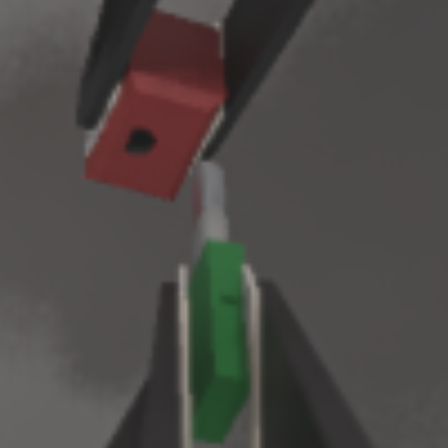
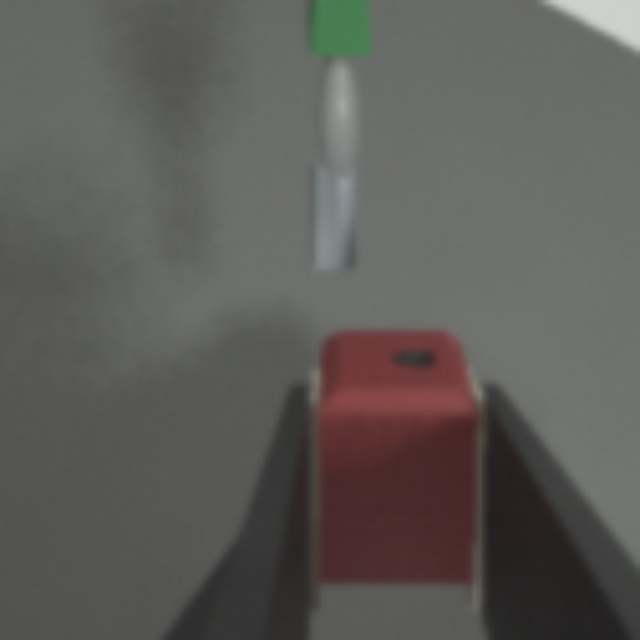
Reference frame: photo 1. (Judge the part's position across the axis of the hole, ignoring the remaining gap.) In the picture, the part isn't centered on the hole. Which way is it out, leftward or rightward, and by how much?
Rightward, 10.7 mm

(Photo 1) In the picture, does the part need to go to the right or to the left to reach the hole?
It needs to go to the left.

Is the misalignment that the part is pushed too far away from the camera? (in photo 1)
No

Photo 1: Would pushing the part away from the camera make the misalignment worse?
No
